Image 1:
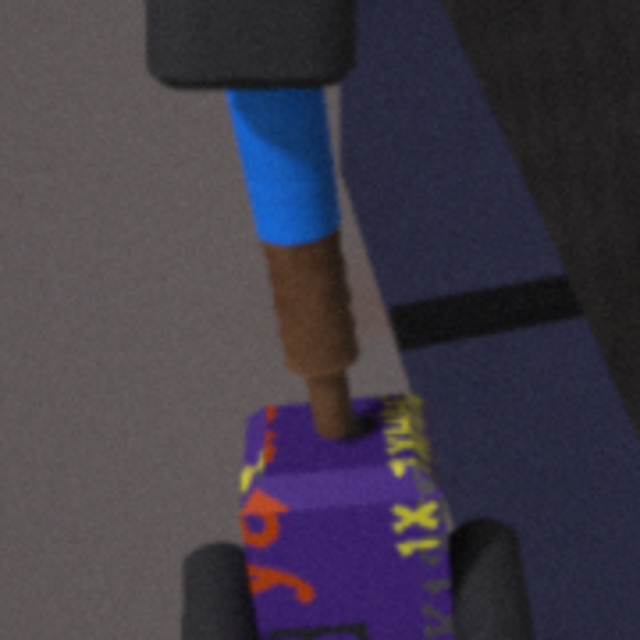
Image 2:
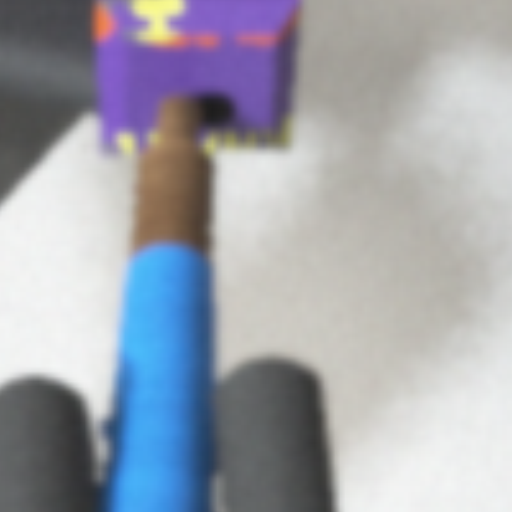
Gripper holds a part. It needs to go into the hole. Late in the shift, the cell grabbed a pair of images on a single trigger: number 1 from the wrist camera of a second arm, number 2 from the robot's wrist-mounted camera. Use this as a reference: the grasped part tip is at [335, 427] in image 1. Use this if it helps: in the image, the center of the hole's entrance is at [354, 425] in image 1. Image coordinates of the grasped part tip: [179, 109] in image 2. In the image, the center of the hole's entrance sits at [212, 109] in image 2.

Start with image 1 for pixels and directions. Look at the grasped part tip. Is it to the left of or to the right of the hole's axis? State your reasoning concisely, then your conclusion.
Tip at [335, 427], hole at [354, 425]
Gap along the axis ≈ 1.7 mm
Pushed straight in, it lands at [337, 443]
Its miss has a component of 18.8 px to the left
Scale that way ≈ 10.88 px/mm
Offset = 18.8 / 10.88 = 1.7 mm
So: Left
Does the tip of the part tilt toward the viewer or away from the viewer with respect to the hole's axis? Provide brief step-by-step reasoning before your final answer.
If it were straight, the part would be seen about 60° from end-on
It's seen about 55° from end-on
Its rear end leans 60 - 55 = 5° toward the viewer, so its tip points away from the viewer
So: Away
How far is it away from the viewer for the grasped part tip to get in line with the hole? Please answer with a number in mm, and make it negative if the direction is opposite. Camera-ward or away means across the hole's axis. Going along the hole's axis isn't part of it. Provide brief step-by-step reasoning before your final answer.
Image 1: tip at [335, 427], hole at [354, 425]
Image 2: tip at [179, 109], hole at [212, 109]
Let g be the gap along the axis, d the offset away from image 1's camera, and s the offset to the right in image 1
s ≈ -1.7 mm
In image 1 it looks 0.0 mm out along the axis: 0.86 g + 0.5 d = 0.0
In image 2 it looks -2.8 mm across the axis (right is positive): 1.0 d - 0.07 s = -2.8
Solving: g = 1.7 mm, d = -2.9 mm
So: 2.9
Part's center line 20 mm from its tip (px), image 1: [300, 229]
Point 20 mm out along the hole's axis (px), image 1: [333, 224]
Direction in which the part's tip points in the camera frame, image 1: [0.13, 0.85, 0.50]
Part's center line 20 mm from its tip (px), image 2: [170, 274]
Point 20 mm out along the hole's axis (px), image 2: [228, 280]
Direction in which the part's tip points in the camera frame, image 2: [0.02, -0.63, 0.78]
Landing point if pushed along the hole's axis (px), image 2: [178, 96]
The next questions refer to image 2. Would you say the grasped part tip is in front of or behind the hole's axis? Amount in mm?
1.9 mm in front
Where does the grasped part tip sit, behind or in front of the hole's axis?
In front
